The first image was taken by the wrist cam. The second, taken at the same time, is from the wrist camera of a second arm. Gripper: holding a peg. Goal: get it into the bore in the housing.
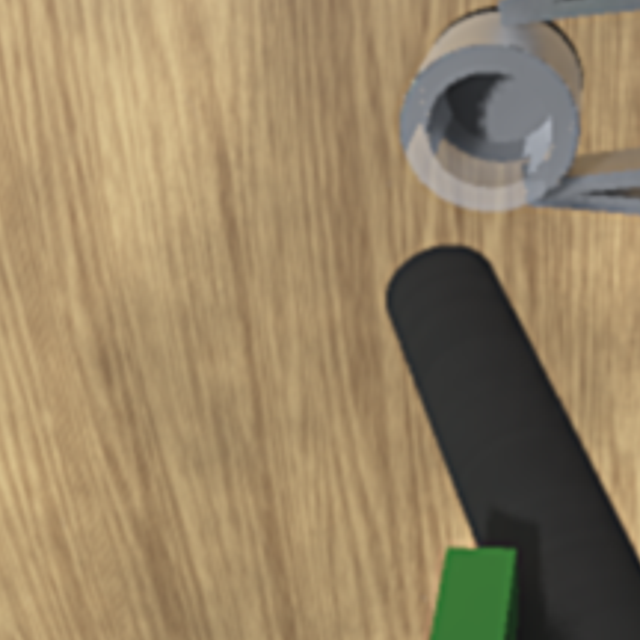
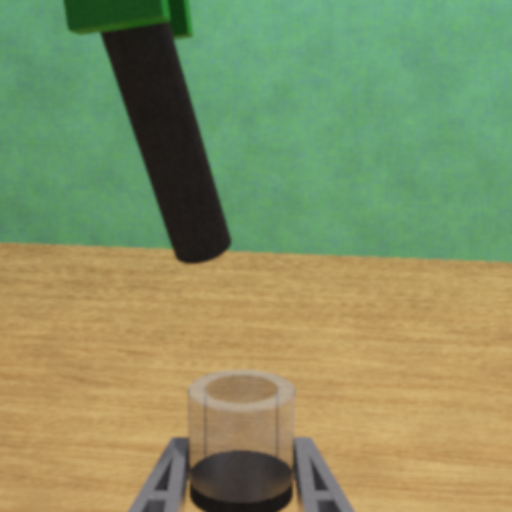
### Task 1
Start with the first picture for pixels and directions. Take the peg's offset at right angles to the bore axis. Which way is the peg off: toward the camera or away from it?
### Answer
Away from the camera, 9.7 mm.
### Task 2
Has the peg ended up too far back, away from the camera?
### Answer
Yes
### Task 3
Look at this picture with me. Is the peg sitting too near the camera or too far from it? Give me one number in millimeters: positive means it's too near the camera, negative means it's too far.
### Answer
-9.7 mm
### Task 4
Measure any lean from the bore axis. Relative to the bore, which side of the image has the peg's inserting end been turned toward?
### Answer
Left
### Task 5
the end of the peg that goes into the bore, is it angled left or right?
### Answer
left
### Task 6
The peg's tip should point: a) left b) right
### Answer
b
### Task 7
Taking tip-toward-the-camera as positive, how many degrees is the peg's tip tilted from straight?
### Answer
5 degrees
